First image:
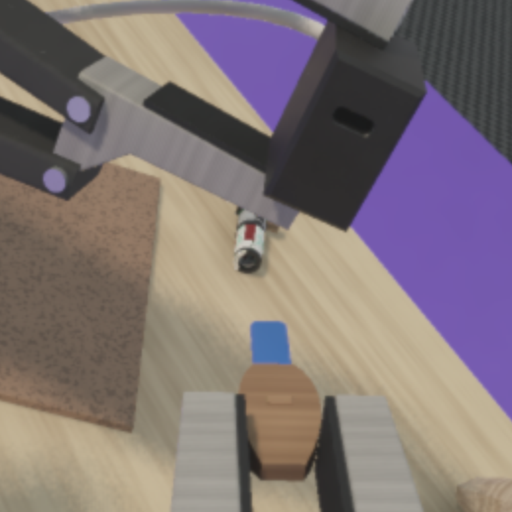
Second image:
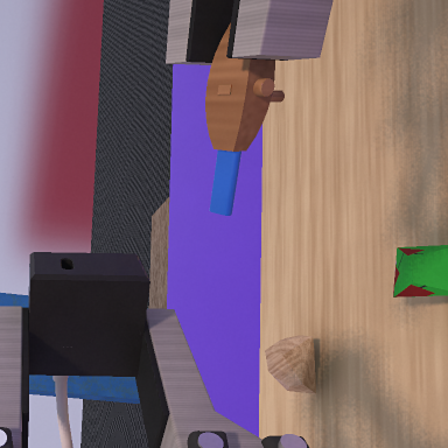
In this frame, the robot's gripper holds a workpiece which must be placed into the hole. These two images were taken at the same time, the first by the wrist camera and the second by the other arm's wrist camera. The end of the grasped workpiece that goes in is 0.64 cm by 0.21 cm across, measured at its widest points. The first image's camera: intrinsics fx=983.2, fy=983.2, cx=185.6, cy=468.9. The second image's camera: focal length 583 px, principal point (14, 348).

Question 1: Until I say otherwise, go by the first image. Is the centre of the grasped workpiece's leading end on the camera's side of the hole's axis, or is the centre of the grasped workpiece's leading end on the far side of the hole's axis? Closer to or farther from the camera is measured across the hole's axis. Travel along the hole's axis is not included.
far side
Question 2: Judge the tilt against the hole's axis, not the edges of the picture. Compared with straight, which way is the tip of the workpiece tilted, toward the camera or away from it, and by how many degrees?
Toward the camera, 3°
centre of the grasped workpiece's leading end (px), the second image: (220, 213)
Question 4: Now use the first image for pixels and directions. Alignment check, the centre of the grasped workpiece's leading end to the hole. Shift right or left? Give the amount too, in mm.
right, 13.1 mm
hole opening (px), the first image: (353, 121)
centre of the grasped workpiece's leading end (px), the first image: (268, 326)
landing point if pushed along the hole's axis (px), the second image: (210, 263)
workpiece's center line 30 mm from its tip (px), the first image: (279, 437)
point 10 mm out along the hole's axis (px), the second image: (69, 221)
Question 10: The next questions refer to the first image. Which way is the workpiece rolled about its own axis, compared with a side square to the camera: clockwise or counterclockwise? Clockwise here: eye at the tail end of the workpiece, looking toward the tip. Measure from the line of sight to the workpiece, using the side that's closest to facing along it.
clockwise
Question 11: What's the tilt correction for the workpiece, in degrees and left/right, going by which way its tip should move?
6° right
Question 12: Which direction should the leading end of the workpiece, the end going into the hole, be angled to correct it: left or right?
right
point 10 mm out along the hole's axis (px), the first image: (354, 145)
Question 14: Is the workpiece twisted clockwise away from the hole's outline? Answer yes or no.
No
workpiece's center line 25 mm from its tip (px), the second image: (238, 91)
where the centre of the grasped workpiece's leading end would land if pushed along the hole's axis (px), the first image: (271, 291)
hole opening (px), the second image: (67, 263)
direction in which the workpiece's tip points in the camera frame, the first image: [0.01, -0.67, 0.74]
